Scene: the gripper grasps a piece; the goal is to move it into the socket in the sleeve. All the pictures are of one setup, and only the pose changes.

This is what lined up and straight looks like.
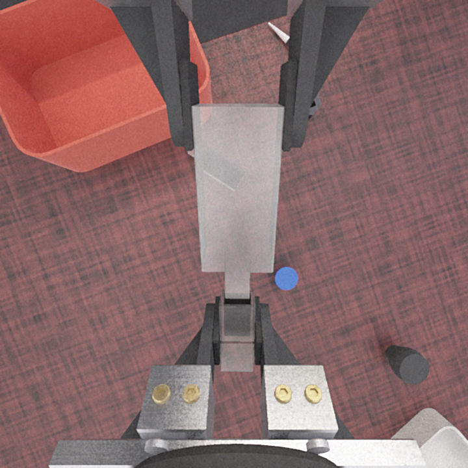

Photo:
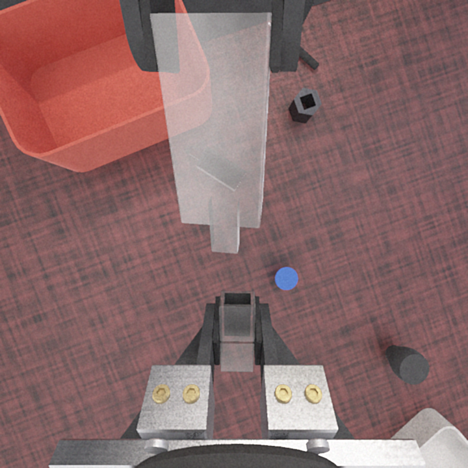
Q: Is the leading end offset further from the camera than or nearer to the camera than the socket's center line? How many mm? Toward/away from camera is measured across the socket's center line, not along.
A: further, 1.1 mm

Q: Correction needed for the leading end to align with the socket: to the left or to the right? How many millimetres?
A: right, 3.9 mm

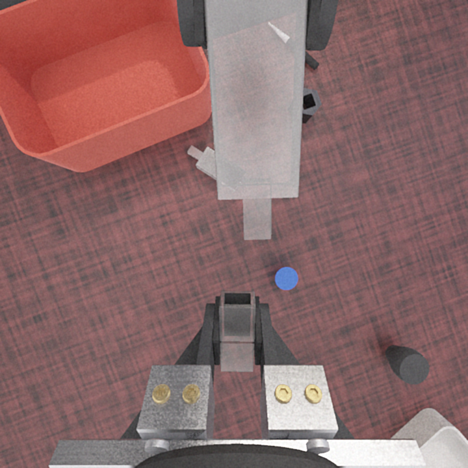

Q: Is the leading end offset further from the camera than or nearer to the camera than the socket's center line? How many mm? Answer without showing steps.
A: further, 0.5 mm

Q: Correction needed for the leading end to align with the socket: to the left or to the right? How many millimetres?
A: left, 6.1 mm

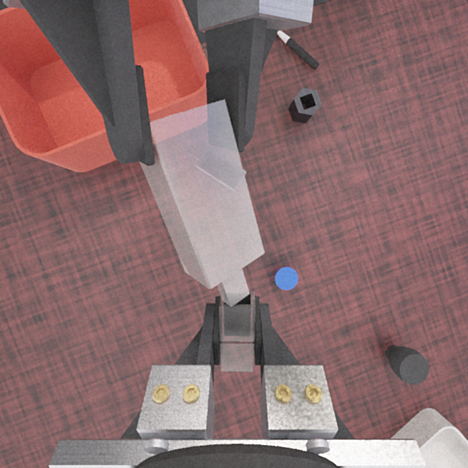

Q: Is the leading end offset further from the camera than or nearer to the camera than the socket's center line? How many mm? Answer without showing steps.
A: nearer, 1.8 mm

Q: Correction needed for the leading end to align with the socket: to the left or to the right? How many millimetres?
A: right, 0.4 mm

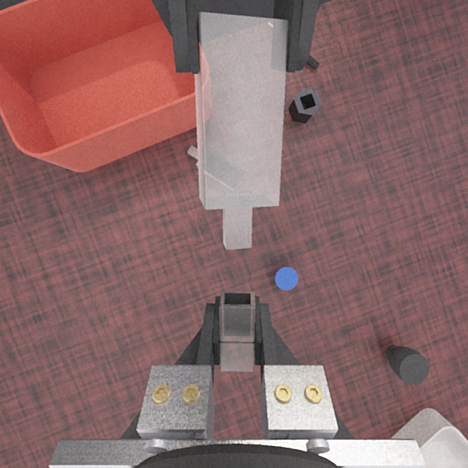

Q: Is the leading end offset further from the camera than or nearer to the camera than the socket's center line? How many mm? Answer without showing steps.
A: further, 1.7 mm

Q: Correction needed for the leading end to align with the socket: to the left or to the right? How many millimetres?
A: right, 0.2 mm

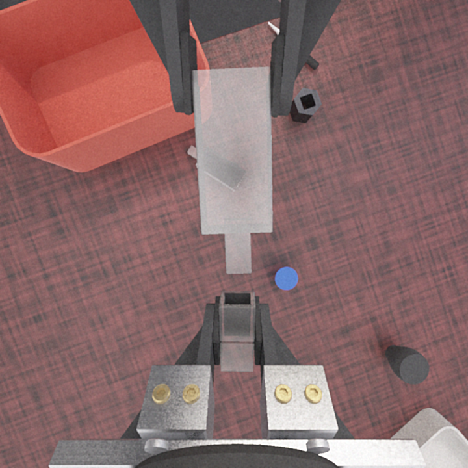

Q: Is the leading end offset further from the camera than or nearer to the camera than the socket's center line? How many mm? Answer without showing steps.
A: further, 1.4 mm

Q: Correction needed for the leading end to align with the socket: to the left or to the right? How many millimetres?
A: left, 0.5 mm

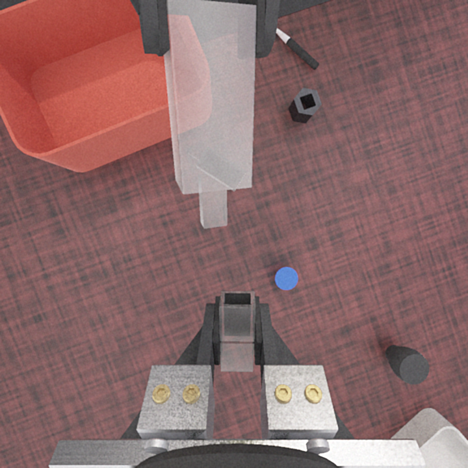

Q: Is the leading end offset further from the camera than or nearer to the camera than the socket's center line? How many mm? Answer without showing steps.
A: further, 11.4 mm

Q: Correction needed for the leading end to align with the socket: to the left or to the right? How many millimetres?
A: right, 7.9 mm
